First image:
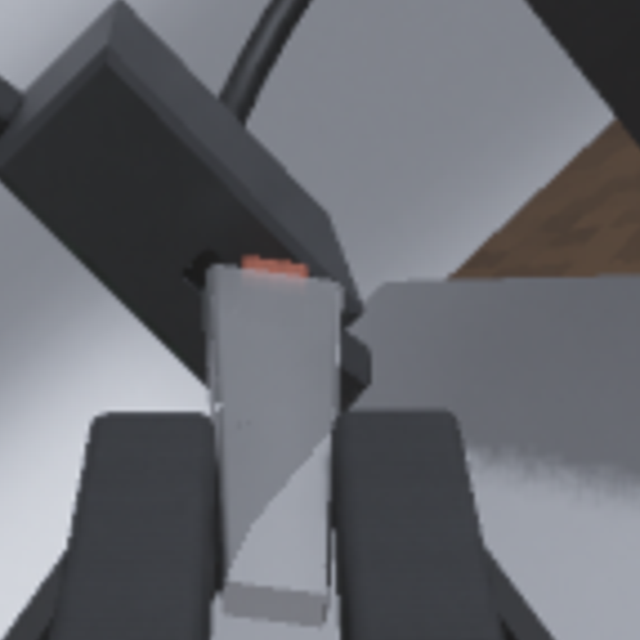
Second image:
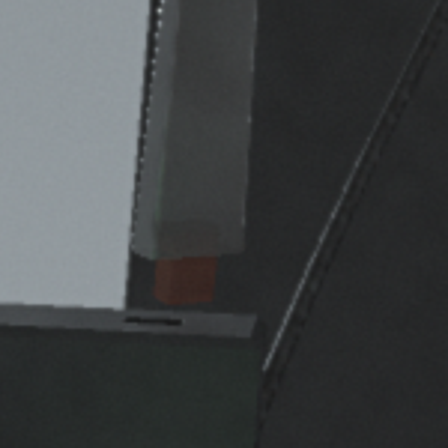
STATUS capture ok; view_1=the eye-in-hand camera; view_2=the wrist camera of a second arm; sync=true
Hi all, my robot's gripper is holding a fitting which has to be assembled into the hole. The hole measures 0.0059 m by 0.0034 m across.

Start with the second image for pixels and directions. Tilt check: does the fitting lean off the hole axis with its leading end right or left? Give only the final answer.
left

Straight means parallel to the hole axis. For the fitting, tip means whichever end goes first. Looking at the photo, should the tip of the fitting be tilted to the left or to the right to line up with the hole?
To the right.

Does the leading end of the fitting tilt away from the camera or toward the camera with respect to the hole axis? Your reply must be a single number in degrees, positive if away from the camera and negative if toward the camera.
+7

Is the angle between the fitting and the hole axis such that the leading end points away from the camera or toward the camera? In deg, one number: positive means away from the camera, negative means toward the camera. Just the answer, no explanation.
+7

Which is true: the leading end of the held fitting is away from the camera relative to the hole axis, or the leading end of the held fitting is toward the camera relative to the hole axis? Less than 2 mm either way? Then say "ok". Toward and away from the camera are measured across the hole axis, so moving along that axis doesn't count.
away

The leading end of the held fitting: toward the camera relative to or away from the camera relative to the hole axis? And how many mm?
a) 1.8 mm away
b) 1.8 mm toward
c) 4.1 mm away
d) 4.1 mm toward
c

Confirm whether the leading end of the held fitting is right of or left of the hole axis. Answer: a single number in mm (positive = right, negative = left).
+3.1

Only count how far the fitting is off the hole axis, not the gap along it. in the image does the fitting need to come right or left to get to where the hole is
left

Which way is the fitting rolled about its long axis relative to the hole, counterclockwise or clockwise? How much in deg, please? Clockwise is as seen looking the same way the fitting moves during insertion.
38 deg counterclockwise
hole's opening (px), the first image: (217, 284)
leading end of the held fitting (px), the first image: (272, 276)
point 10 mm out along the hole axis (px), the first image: (219, 308)
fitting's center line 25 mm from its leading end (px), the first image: (273, 378)
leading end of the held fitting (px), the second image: (183, 299)
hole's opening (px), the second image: (153, 321)
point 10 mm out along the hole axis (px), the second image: (156, 227)
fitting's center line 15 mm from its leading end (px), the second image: (195, 162)
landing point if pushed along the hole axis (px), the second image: (182, 315)
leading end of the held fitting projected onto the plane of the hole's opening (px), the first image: (271, 271)

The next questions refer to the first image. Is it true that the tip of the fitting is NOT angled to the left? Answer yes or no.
yes

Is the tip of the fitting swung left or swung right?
It's swung right.

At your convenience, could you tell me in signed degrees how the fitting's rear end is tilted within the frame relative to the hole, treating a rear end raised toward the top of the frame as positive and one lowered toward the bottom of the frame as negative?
-7°

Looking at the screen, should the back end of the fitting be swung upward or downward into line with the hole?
upward
